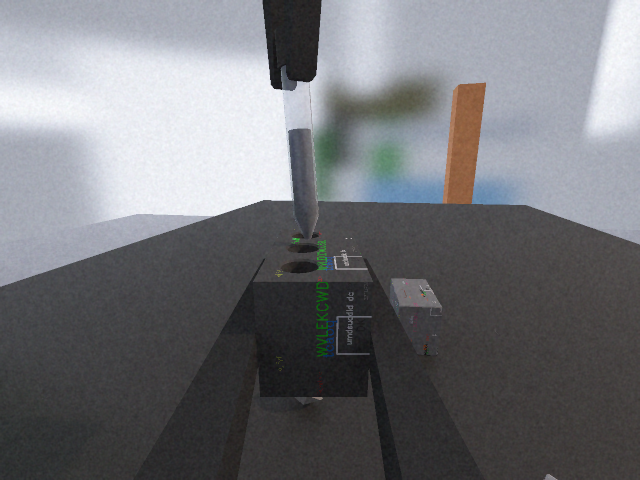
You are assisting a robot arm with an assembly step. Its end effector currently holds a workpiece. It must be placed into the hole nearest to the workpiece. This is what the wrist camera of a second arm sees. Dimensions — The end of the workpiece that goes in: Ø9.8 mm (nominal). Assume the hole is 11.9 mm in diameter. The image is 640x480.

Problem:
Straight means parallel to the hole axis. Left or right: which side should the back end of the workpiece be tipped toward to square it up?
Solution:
Right
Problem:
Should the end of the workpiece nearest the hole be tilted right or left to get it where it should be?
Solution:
left
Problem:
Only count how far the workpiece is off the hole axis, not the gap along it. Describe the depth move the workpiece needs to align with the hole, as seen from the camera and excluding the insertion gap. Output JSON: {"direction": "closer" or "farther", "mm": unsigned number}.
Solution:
{"direction": "closer", "mm": 4}
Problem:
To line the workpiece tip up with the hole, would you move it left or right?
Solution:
left
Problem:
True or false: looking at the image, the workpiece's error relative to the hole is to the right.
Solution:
True
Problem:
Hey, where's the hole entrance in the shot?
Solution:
[303, 247]
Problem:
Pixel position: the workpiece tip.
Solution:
[307, 238]
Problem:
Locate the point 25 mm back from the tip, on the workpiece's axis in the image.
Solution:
[302, 173]
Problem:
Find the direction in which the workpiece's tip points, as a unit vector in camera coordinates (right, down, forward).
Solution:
[0.07, 0.98, 0.19]
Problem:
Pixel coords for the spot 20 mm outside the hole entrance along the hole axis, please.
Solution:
[302, 194]
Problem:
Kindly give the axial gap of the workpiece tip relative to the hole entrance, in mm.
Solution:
2
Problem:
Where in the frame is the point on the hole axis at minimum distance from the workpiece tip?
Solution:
[302, 241]
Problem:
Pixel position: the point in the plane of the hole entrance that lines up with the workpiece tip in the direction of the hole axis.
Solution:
[307, 244]
